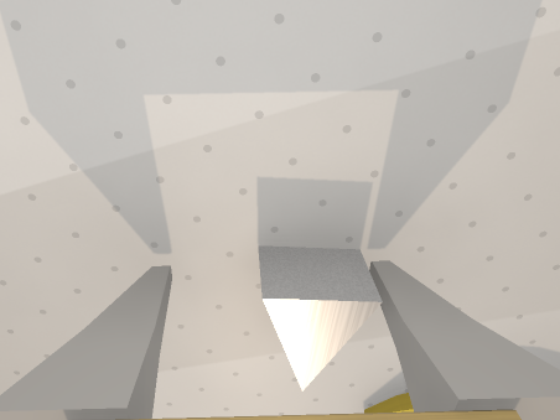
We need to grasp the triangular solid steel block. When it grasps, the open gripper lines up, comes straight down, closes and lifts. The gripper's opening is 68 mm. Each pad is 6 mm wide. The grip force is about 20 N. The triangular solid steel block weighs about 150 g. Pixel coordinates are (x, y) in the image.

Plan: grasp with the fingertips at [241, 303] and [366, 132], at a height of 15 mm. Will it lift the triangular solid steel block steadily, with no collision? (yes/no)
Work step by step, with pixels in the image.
Way in: clear.
The fingers overlap it by 9 mm from their tips.
They only catch its edge, so the first finger pushes it aside.
Answer: no
